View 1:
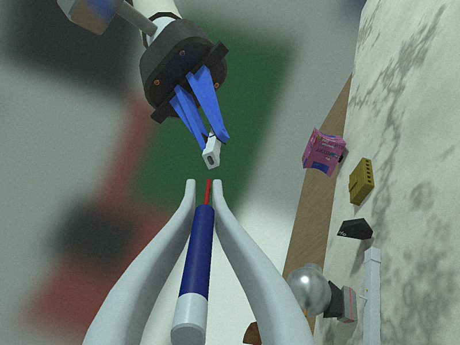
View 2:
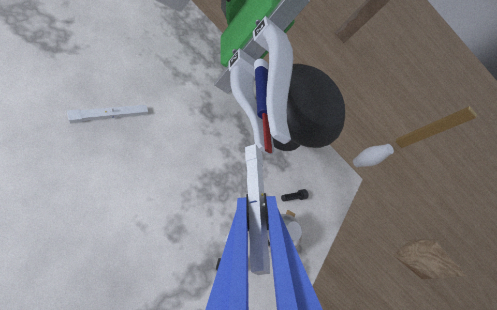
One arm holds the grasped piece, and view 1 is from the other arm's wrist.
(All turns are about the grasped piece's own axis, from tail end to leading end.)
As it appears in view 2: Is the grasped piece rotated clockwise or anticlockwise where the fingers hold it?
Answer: Anticlockwise
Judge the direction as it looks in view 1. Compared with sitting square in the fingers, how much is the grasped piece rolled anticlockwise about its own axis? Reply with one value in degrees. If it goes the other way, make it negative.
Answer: -22
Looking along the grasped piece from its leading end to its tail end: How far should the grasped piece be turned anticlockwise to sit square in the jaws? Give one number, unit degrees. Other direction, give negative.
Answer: 22
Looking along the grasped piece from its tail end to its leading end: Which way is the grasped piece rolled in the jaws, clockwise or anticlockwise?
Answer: Anticlockwise
